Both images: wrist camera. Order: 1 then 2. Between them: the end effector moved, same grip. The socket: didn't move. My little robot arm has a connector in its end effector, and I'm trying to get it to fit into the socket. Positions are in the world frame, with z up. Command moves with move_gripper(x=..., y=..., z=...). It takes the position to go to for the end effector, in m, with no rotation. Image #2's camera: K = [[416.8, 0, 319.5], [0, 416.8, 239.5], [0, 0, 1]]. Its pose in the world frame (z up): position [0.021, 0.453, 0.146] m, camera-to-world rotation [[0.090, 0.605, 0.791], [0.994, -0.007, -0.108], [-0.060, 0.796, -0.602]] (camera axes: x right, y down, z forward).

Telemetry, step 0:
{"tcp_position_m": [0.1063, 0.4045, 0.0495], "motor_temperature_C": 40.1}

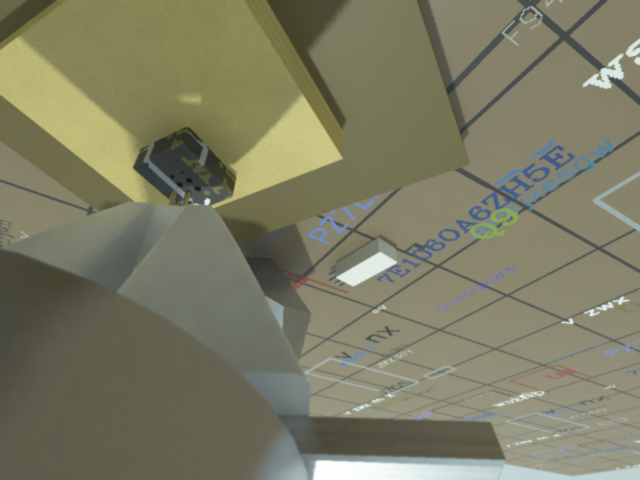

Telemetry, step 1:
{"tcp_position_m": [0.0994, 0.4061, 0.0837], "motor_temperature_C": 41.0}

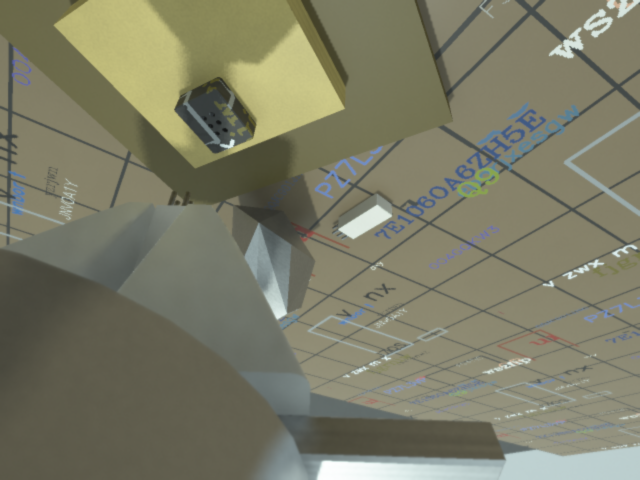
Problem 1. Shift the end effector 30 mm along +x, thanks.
move_gripper(x=0.1294, y=0.4061, z=0.0837)
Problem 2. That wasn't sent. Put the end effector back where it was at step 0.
move_gripper(x=0.1063, y=0.4045, z=0.0495)
